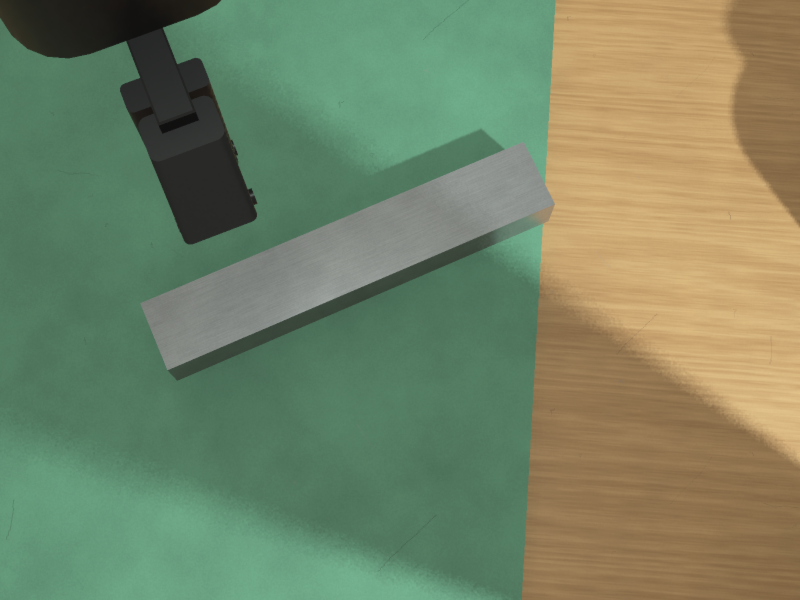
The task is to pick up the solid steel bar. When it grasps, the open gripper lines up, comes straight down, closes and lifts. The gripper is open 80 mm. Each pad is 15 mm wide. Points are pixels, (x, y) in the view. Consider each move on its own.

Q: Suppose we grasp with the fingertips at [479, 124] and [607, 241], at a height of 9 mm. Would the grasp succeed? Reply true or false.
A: false

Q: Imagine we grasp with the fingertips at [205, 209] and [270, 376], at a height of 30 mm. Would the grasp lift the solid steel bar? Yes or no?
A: No

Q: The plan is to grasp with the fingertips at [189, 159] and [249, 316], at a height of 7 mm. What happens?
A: A finger hits the solid steel bar on the way in.

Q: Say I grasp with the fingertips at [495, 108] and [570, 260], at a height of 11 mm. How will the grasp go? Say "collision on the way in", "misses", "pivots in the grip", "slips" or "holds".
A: pivots in the grip

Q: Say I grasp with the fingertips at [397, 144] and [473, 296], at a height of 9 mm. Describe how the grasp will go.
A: It swings in the fingers, since they grip too far from its center of mass.

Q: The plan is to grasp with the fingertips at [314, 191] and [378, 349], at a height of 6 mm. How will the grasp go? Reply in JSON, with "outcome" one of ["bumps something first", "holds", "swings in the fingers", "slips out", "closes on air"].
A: {"outcome": "holds"}
